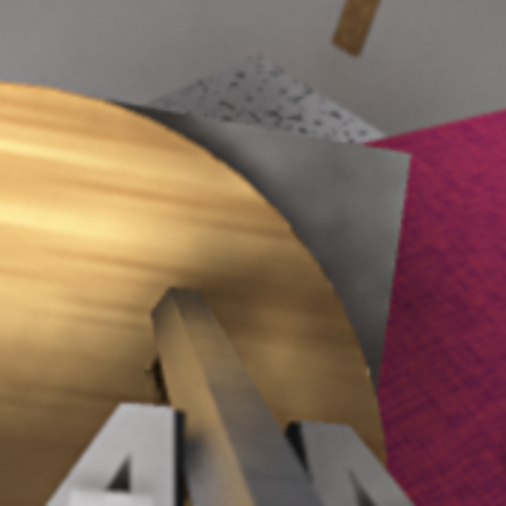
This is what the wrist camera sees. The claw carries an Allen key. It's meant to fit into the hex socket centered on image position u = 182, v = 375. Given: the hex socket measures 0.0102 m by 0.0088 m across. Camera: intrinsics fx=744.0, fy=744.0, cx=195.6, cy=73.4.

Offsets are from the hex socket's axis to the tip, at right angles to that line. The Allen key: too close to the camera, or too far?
Too close

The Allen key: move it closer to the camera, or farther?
Farther
